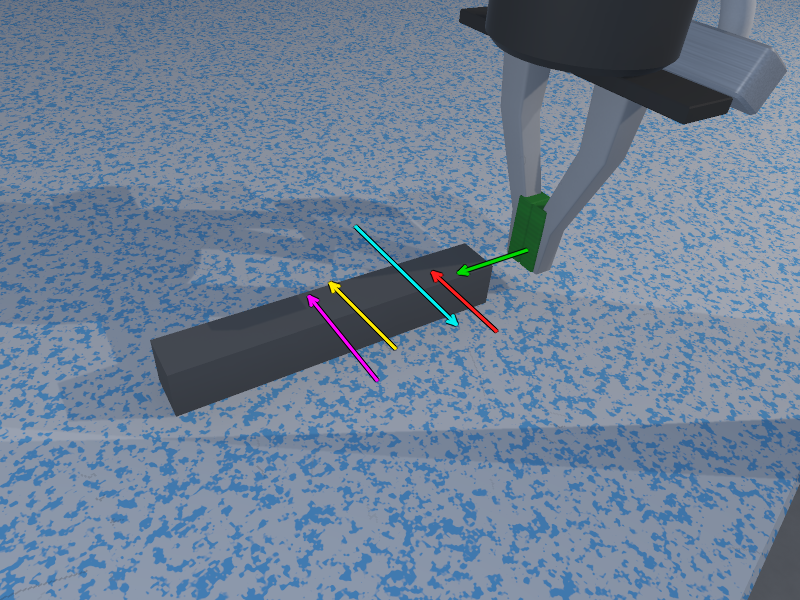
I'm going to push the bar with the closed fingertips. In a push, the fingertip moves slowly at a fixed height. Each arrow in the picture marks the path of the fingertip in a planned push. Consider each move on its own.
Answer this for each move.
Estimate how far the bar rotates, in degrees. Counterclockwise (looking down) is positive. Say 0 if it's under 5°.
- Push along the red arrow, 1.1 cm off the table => 21
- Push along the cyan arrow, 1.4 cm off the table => -35
